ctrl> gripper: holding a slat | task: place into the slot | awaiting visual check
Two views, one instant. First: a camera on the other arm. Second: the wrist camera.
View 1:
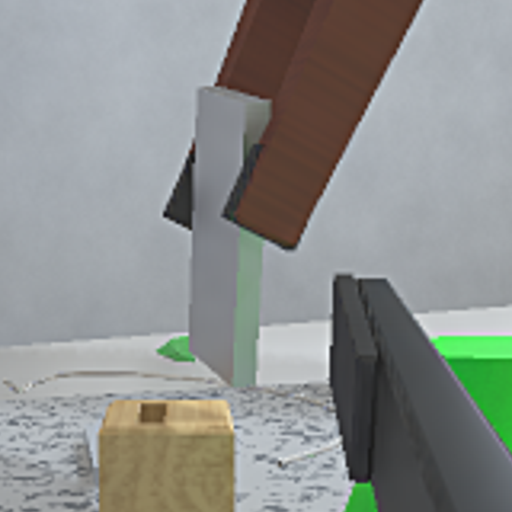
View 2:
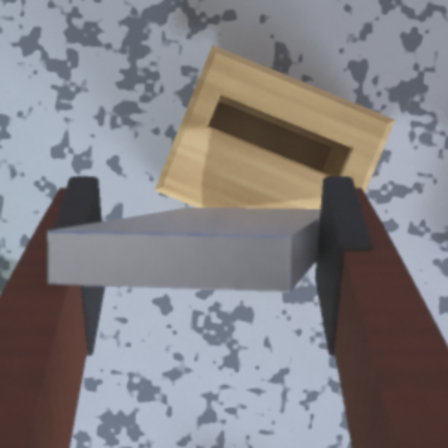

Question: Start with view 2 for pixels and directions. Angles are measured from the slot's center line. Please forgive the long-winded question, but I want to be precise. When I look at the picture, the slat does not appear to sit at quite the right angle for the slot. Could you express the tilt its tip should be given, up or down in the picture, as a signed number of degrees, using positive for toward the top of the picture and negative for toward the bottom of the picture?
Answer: +1.8°
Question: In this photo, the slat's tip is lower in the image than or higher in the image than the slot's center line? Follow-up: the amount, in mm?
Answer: lower, 18.4 mm
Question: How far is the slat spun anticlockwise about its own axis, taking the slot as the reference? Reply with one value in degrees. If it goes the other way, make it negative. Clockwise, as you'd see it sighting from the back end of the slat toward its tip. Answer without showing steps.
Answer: +22.0
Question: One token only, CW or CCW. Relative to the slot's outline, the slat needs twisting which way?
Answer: CW
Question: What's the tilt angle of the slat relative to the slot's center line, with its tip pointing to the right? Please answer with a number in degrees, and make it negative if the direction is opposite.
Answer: +12.2
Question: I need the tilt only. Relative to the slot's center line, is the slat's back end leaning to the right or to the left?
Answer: left
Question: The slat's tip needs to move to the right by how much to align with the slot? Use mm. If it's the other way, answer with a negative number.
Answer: +5.2
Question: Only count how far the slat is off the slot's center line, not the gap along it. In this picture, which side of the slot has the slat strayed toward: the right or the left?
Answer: It has strayed toward the left.
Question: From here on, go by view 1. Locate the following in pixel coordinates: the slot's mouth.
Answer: (151, 413)
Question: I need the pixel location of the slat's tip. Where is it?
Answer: (220, 367)
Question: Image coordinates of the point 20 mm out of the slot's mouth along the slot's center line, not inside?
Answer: (150, 340)
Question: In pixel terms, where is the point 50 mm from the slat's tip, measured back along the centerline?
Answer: (228, 187)
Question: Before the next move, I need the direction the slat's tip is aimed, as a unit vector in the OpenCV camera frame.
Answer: [-0.02, 0.96, 0.28]
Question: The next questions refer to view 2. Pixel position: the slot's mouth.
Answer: (279, 136)
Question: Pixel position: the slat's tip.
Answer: (259, 224)
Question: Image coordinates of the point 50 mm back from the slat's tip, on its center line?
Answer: (207, 244)
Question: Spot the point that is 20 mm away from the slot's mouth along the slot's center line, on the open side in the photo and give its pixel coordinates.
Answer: (288, 135)
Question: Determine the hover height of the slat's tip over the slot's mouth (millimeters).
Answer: 11.9 mm
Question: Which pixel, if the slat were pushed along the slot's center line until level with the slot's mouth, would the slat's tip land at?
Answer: (255, 219)
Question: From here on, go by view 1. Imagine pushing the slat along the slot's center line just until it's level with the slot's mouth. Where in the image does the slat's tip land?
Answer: (221, 410)
